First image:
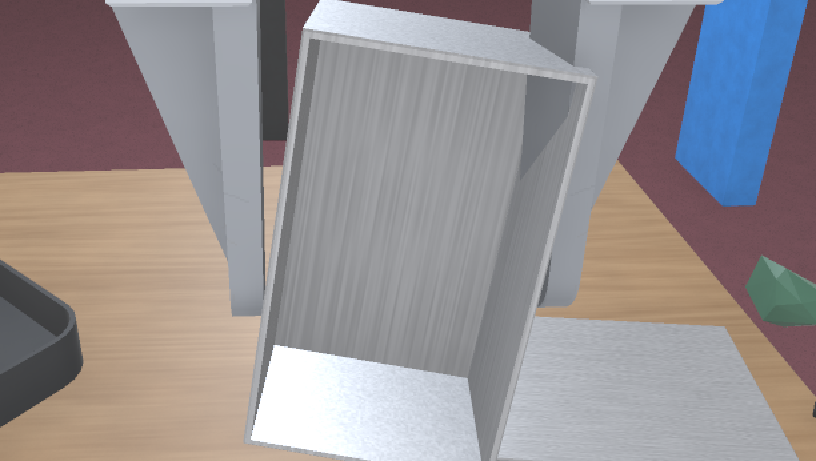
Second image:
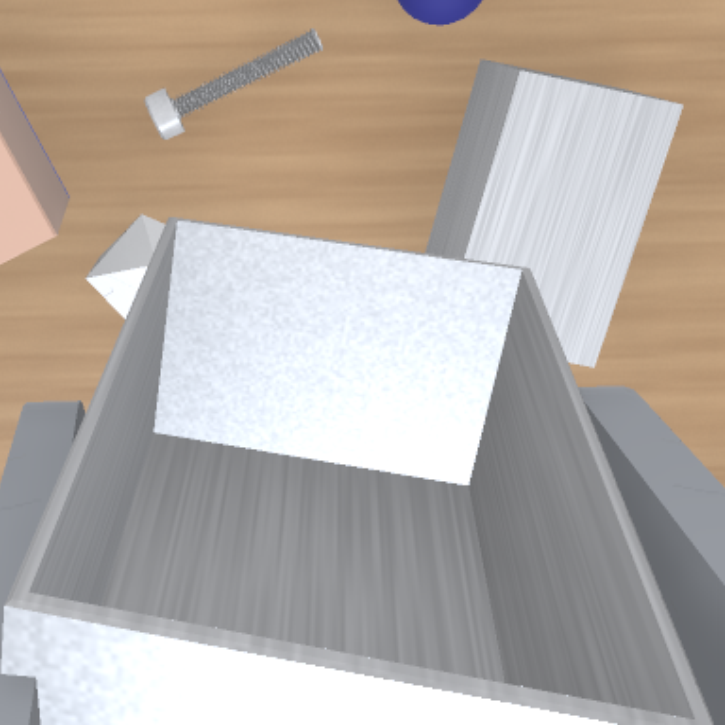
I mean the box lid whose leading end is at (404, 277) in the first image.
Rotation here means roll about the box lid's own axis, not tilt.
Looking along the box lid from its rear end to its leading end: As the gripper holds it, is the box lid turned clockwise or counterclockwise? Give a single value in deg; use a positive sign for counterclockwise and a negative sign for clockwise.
9

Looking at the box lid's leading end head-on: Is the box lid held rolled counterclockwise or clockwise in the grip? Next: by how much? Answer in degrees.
9° clockwise

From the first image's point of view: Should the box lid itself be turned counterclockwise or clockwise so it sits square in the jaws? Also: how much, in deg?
9° counterclockwise

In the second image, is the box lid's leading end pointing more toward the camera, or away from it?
Toward
